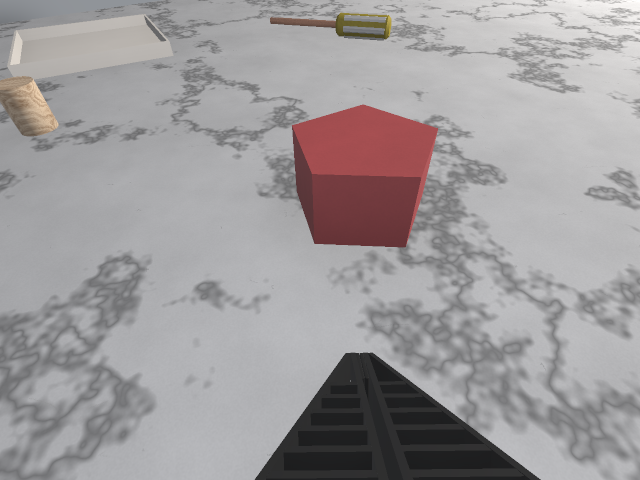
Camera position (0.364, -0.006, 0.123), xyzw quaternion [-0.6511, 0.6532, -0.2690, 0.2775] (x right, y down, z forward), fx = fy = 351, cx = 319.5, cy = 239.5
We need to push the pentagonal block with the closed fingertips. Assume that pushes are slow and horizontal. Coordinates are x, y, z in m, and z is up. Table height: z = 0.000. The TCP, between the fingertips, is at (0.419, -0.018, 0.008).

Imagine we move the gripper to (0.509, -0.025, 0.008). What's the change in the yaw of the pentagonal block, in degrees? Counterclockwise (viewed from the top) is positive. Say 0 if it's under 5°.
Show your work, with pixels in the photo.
The push goes from (359, 366) to (360, 201).
In the photo, it goes mostly up.
The center of mass is at (361, 175). Projected to the push's height, it's at (360, 193).
The push's line passes through the center of mass.
Pushing up, through the center of mass, slides it with almost no turn.
Answer: 0
